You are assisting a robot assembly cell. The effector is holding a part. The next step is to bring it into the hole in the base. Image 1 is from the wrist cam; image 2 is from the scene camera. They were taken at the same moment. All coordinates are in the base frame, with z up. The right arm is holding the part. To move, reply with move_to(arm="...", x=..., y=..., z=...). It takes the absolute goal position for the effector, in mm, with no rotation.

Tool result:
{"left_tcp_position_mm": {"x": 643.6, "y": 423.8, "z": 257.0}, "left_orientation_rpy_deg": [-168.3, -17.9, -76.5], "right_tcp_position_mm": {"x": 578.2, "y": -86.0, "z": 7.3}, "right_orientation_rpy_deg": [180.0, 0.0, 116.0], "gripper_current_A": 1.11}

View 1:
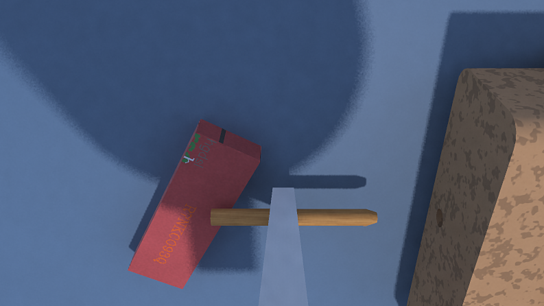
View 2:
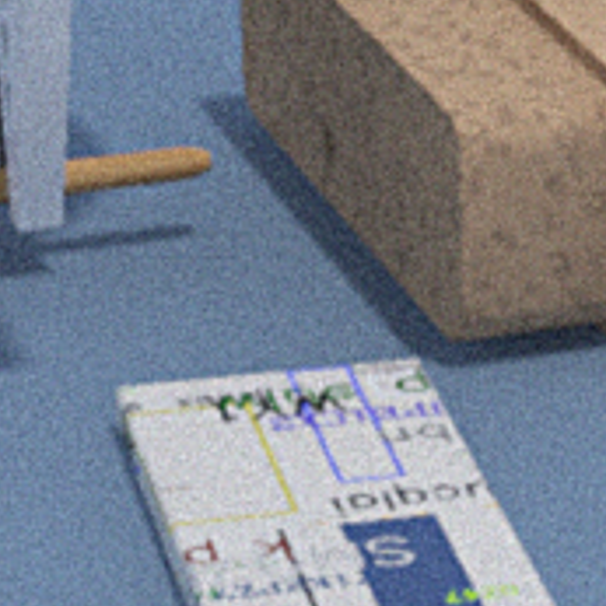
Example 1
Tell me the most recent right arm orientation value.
[180.0, 0.0, 116.0]
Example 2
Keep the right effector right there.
move_to(arm="right", x=578.2, y=-86.0, z=7.3)
